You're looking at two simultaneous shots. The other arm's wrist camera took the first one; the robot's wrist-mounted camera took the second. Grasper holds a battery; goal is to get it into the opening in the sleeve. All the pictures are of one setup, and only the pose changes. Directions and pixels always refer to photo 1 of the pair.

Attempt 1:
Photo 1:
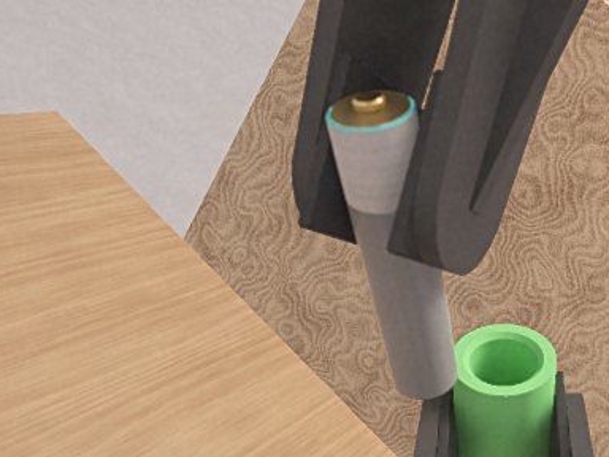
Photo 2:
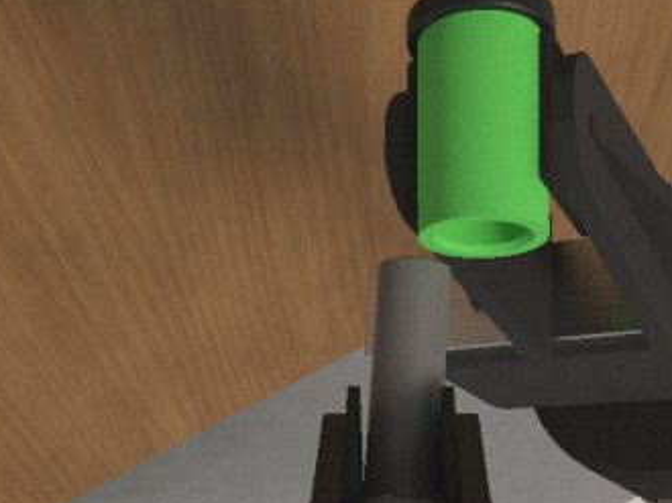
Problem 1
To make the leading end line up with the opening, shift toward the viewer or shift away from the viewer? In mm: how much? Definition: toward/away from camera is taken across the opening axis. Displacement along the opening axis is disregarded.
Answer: 4 mm away
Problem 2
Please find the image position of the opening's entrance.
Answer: (503, 358)

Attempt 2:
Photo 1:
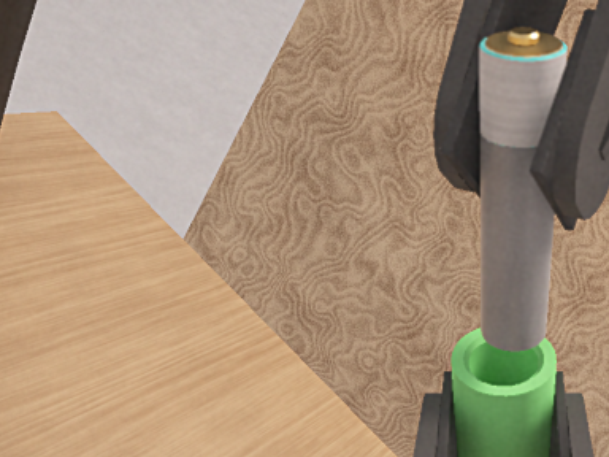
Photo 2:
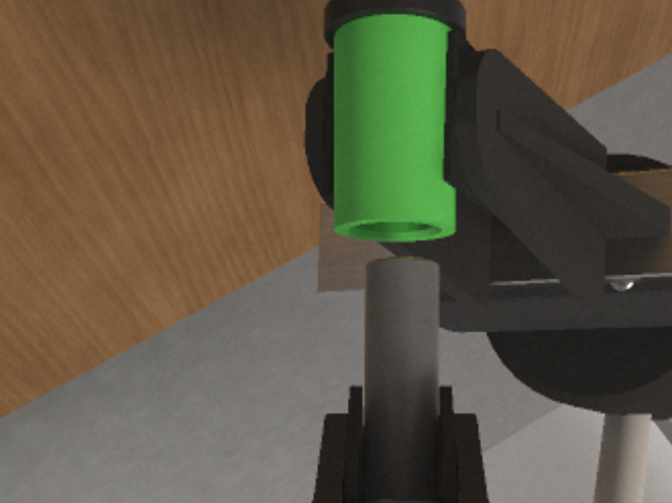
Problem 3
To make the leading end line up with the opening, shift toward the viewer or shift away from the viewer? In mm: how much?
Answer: 1 mm toward
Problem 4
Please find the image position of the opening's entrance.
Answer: (503, 358)

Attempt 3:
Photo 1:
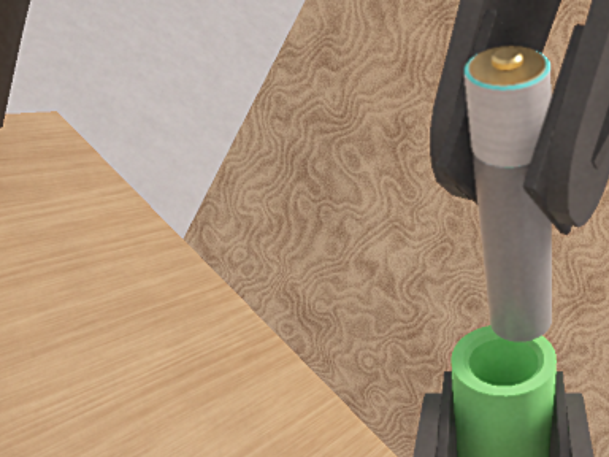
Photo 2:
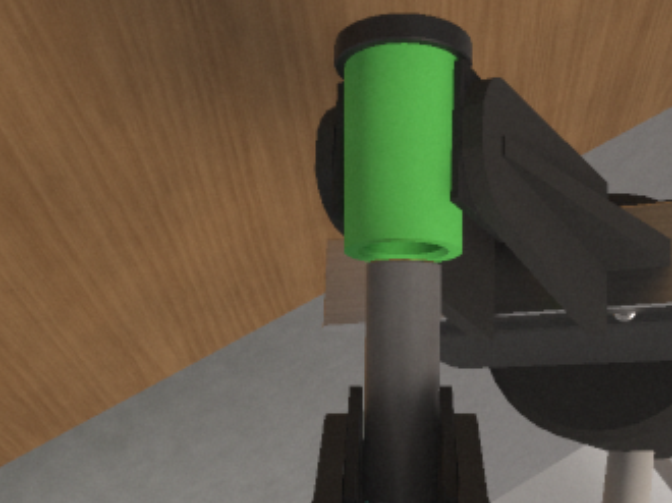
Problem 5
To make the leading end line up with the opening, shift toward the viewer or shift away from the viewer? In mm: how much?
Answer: 6 mm toward
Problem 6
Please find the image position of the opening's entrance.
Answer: (503, 358)
